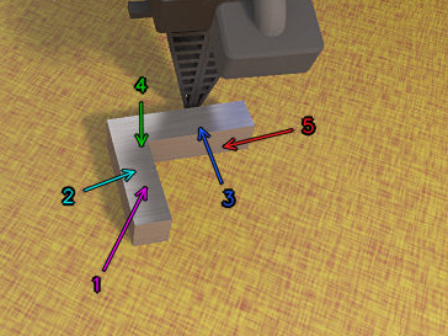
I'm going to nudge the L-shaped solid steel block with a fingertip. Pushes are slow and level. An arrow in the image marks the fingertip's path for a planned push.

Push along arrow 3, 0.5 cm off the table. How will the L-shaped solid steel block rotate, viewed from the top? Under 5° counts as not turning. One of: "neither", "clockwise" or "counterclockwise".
counterclockwise
